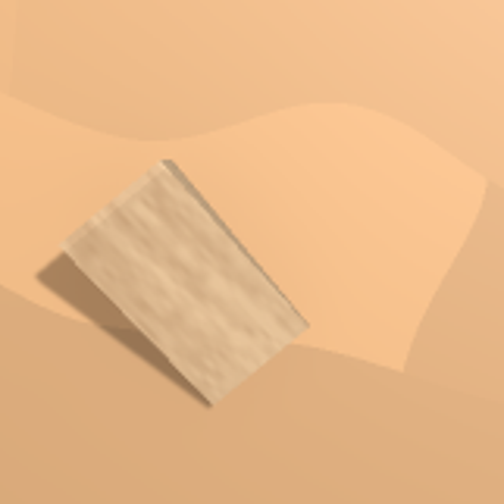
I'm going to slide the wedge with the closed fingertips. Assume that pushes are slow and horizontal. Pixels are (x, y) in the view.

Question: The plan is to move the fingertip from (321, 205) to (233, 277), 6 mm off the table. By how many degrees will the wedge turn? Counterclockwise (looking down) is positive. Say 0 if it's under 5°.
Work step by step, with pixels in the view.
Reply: In the view, it goes mostly left.
The center of mass is at (172, 264).
The push's line passes below the center of mass.
Pushing left, below the center of mass, turns it clockwise.
Answer: -32
